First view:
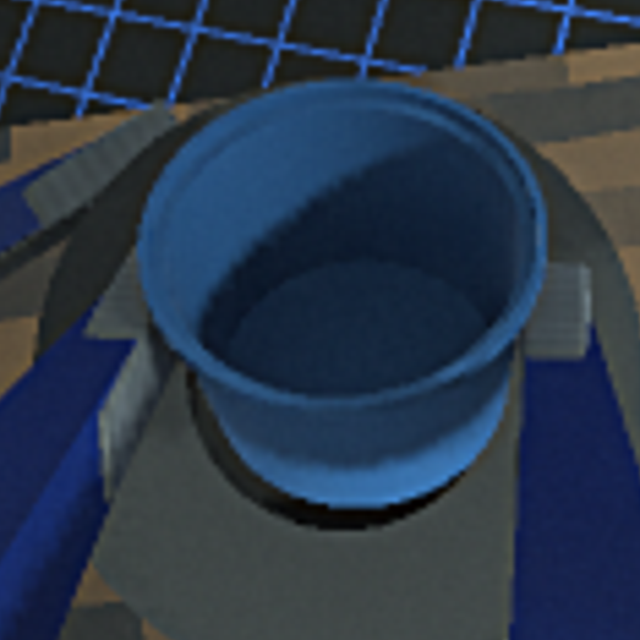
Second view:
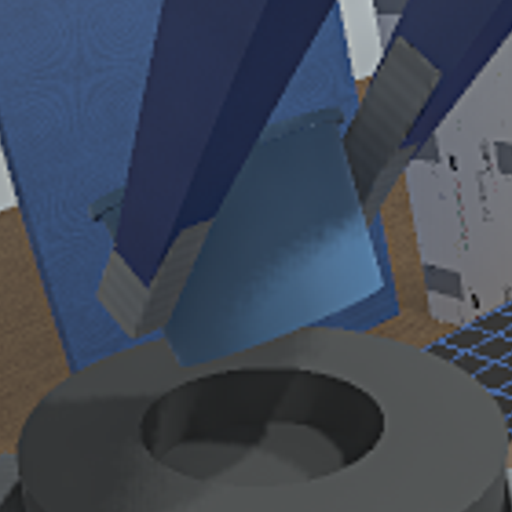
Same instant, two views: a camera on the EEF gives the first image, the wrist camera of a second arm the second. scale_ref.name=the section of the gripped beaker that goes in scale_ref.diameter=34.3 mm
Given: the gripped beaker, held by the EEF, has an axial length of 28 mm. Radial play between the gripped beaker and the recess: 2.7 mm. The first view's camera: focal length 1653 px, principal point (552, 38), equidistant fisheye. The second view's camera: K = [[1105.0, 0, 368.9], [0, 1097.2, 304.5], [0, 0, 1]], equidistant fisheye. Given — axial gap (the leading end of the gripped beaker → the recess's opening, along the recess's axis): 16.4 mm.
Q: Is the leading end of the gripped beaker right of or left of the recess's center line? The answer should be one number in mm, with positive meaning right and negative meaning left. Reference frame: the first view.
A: 3.7
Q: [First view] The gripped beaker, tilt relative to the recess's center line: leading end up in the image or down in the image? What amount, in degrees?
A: down, 27 deg
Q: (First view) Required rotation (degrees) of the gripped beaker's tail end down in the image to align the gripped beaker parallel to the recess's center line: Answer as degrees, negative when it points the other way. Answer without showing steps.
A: 27
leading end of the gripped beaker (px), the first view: (360, 377)
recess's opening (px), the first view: (341, 375)
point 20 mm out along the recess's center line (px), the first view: (326, 360)
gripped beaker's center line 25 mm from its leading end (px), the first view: (343, 249)
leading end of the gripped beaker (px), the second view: (281, 324)
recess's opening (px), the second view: (261, 421)
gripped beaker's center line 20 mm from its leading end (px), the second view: (233, 206)
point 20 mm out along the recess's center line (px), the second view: (257, 308)
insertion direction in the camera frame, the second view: [0.00, 0.92, 0.39]
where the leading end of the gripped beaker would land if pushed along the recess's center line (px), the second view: (284, 416)
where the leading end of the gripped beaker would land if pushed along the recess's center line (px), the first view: (370, 388)
